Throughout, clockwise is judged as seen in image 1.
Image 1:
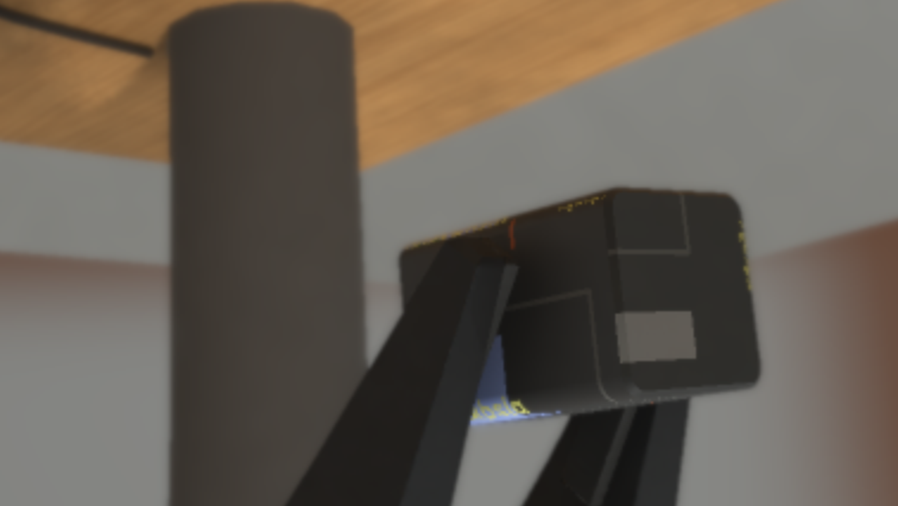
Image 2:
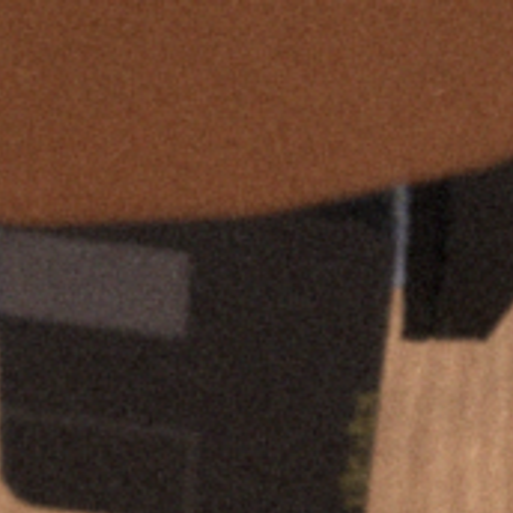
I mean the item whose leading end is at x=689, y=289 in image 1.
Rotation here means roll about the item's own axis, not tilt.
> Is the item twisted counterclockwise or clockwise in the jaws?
counterclockwise
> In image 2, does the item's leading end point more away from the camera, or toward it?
away
